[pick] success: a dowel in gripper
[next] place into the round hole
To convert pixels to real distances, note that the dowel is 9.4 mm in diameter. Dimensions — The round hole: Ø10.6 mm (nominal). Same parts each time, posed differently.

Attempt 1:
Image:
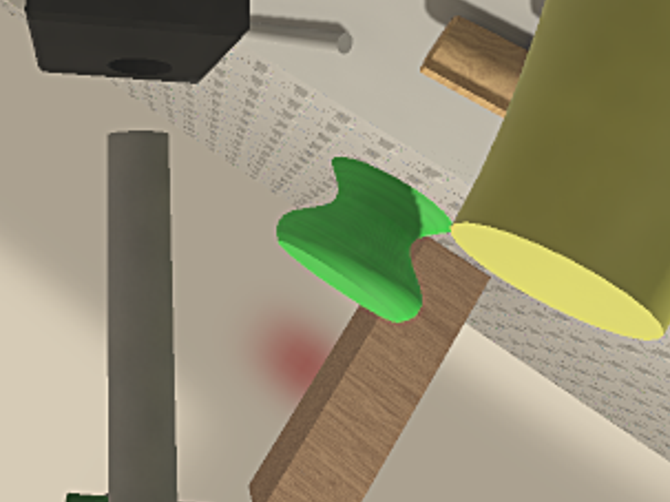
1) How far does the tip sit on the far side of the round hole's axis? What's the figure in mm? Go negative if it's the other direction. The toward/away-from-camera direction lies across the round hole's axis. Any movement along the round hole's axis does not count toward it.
-2.8
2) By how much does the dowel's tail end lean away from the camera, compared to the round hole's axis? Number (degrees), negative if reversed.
0
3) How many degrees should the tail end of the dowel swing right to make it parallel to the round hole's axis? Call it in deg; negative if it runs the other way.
-4
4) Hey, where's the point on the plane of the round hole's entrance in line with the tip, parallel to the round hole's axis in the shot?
[142, 62]

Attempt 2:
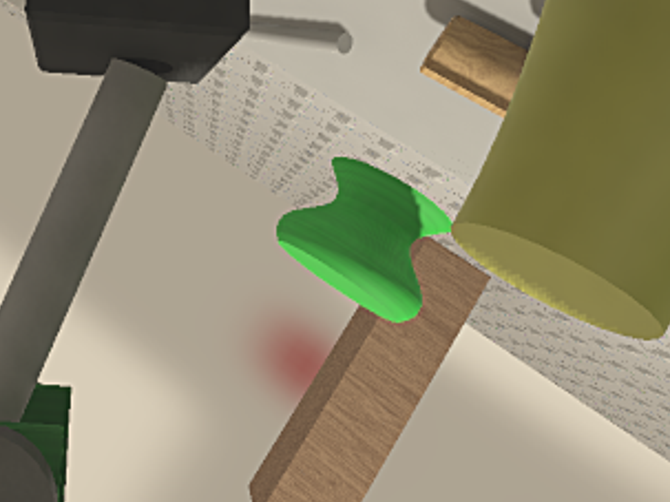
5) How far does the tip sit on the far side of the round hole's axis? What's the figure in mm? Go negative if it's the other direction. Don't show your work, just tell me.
-4.2
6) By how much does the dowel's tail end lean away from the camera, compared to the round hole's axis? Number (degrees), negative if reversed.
5
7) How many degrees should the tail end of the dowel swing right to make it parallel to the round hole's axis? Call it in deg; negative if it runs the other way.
21
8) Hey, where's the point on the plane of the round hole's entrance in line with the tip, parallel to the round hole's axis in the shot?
[140, 60]
